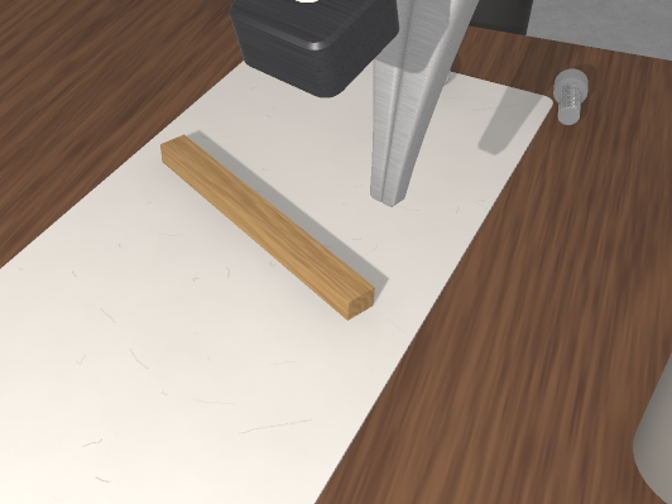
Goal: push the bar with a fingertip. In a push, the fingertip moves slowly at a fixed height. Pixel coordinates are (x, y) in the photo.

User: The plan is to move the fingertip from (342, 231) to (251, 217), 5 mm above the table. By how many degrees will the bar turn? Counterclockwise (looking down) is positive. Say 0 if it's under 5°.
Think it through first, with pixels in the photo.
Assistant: In the photo, it goes mostly left.
The center of mass is at (257, 218).
The push's line passes through the center of mass.
Pushing left, through the center of mass, slides it with almost no turn.
Answer: 0
